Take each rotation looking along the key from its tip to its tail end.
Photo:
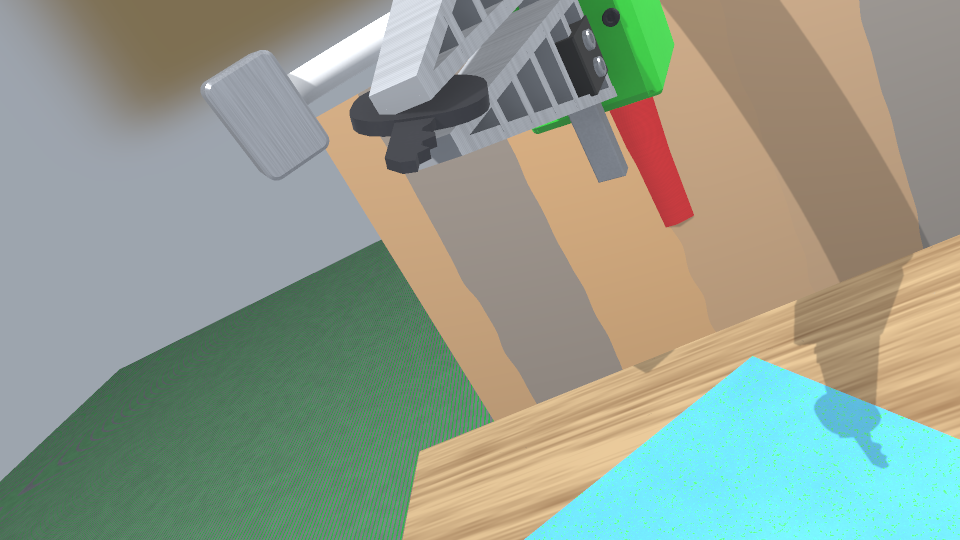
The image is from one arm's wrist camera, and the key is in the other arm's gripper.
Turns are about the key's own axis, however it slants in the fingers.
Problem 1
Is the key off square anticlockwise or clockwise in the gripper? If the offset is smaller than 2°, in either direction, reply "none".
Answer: clockwise
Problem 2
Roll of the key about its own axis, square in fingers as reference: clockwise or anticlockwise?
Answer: clockwise
